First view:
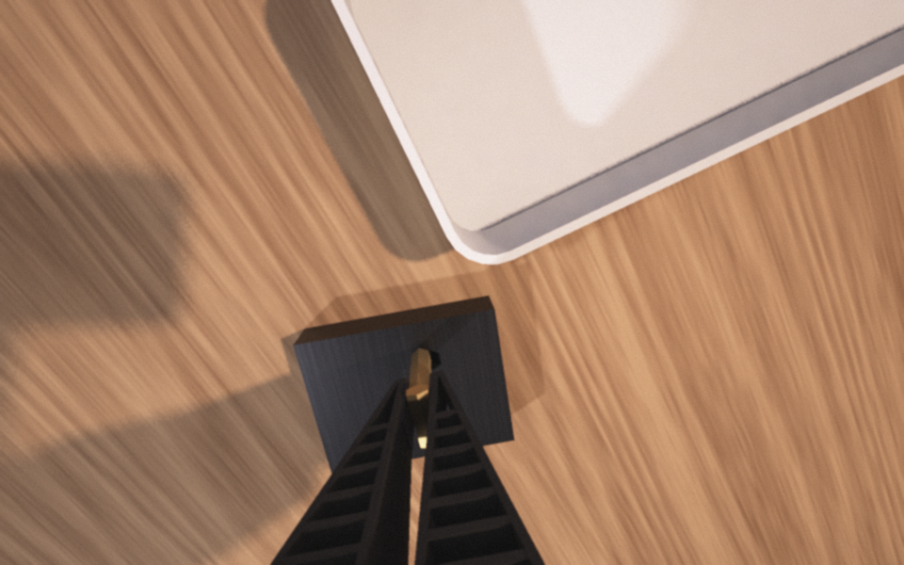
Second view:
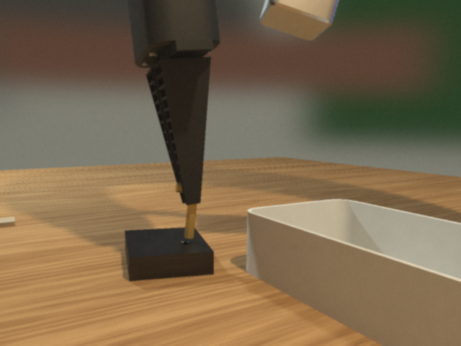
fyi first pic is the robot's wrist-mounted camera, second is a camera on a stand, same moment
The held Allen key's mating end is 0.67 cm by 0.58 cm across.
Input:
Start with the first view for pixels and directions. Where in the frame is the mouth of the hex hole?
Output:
(430, 360)
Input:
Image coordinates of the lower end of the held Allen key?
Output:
(421, 356)
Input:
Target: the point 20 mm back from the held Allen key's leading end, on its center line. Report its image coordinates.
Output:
(420, 379)
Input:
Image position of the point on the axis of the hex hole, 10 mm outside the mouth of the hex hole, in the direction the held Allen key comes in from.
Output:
(430, 373)
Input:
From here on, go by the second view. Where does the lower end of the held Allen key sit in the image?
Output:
(188, 238)
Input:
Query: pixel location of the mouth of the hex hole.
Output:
(185, 242)
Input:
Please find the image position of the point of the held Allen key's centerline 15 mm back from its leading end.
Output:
(191, 216)
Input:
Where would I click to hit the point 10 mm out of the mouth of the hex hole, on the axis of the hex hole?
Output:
(184, 228)
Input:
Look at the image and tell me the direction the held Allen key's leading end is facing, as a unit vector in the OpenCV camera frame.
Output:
[-0.11, 0.99, 0.11]
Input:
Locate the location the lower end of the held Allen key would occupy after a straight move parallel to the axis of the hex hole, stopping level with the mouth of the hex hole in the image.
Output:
(188, 241)
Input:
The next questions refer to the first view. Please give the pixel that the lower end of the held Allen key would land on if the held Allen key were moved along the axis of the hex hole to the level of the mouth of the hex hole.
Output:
(421, 353)
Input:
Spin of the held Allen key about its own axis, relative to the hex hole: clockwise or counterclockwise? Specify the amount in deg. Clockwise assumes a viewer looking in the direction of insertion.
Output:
4 degrees counterclockwise
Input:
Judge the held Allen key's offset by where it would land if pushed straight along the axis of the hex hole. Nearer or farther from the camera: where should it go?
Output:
farther
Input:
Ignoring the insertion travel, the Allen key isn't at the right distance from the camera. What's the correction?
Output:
Move it farther from the camera.
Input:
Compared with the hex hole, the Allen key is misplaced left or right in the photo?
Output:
Left
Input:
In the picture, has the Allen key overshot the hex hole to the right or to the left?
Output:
It has overshot to the left.
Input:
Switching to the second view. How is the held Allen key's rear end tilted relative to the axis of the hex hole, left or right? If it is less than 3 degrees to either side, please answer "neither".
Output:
Right
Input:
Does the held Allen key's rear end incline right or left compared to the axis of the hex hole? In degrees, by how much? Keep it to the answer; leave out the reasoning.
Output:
6 degrees right
